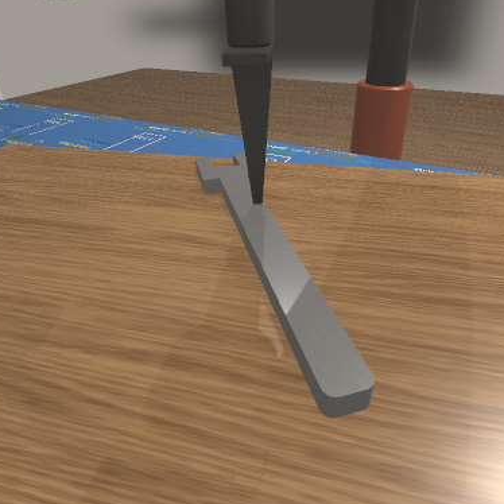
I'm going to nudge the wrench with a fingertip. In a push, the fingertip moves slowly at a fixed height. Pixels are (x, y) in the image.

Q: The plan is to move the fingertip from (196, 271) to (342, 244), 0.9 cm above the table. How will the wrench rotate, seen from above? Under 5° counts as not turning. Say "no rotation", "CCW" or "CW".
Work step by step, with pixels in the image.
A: In the image, it goes mostly right.
The center of mass is at (254, 223).
The push's line passes below the center of mass.
Pushing right, below the center of mass, turns it counterclockwise.
Answer: CCW
